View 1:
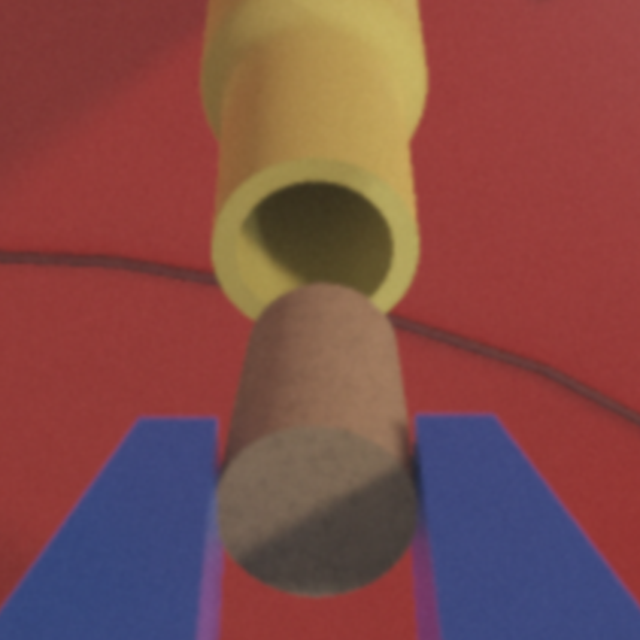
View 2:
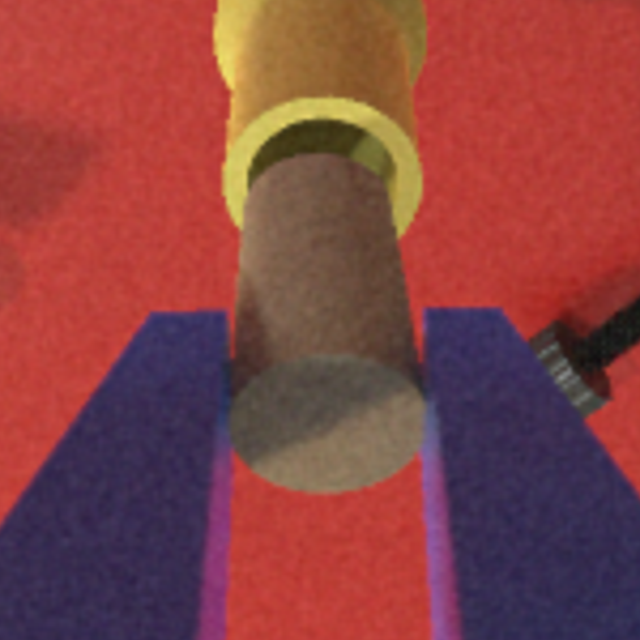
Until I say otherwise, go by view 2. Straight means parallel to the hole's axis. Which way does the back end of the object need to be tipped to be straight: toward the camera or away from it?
The back end needs to be tipped toward the camera.
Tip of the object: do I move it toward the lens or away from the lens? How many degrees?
Away from the lens, 7°
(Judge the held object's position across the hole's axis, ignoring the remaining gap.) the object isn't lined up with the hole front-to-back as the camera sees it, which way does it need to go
back, away from the camera
